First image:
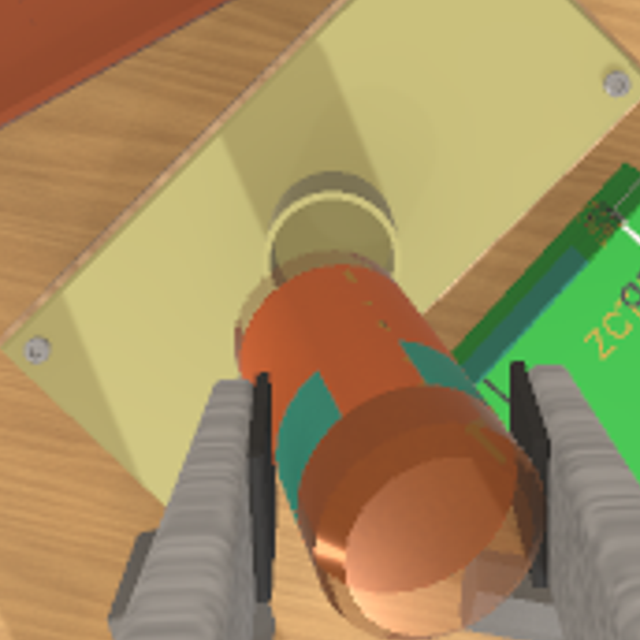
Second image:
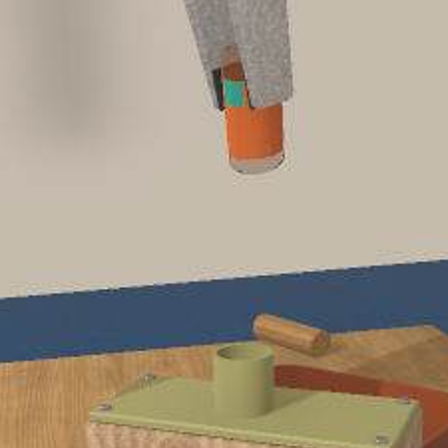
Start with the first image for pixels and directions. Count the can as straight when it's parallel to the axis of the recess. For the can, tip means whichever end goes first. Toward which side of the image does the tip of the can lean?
Left
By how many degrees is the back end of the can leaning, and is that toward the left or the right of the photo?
14°, toward the right.
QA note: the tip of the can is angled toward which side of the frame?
Left
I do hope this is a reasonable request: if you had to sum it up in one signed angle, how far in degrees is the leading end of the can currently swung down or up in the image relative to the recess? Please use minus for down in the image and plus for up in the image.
+10°
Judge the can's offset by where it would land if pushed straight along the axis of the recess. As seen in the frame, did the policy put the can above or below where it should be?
Above
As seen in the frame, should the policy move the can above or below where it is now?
Below
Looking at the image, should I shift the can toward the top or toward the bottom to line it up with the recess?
Shift it toward the bottom of the image.
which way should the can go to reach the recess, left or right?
right
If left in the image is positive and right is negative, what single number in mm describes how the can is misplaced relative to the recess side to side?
+1.5 mm
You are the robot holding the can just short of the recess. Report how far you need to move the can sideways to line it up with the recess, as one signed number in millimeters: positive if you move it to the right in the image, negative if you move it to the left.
+1.5 mm
